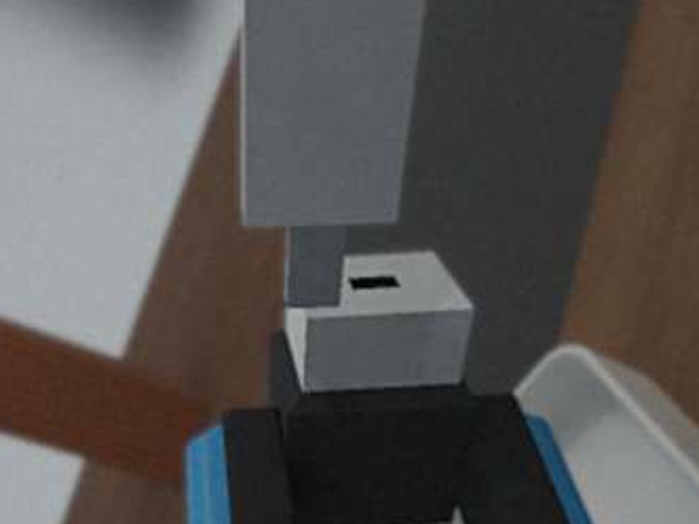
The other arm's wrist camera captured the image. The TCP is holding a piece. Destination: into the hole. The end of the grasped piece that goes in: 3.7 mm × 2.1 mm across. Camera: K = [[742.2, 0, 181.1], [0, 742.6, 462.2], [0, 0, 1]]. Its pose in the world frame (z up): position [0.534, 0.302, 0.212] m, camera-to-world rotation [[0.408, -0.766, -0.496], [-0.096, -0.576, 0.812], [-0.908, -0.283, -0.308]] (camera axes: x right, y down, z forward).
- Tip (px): [311, 301]
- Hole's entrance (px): [373, 282]
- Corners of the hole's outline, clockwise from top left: [347, 278], [394, 275], [401, 287], [352, 290]
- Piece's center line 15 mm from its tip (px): [326, 63]
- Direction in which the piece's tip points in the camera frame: [0.05, 0.79, 0.61]
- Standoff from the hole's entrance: 5.0 mm
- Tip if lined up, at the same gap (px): [379, 227]

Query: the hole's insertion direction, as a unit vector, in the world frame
[-0.88, 0.03, -0.47]

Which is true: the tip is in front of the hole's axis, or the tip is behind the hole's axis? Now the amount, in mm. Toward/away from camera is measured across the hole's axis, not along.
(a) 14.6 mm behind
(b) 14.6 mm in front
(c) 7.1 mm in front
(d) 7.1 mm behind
b

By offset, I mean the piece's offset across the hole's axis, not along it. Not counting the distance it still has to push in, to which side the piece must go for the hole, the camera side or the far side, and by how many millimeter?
To the far side, 14.6 mm.

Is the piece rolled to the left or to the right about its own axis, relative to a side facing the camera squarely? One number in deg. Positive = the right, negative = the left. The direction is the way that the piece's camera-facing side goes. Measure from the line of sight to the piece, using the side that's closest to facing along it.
+7.2
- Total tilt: 0.5°
